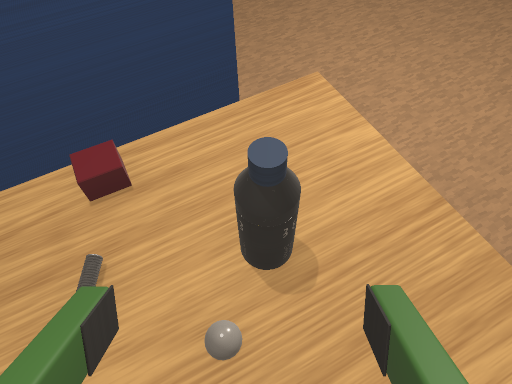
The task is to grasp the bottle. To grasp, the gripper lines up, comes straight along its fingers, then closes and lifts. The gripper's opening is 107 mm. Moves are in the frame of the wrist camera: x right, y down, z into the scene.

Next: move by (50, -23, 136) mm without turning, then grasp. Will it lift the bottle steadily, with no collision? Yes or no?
No

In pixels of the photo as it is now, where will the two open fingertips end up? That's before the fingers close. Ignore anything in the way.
(242, 226) and (376, 225)

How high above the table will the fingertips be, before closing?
81 mm

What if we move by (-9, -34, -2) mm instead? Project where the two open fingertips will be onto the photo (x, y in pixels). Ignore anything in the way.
(94, 230) and (345, 228)

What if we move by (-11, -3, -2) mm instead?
(90, 302) and (340, 301)

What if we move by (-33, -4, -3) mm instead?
(36, 300) and (287, 299)

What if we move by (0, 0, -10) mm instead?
(106, 315) and (371, 314)

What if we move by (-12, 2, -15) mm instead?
(71, 324) and (345, 323)

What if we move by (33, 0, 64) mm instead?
(210, 274) and (387, 273)

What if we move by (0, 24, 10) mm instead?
(124, 353) and (357, 352)
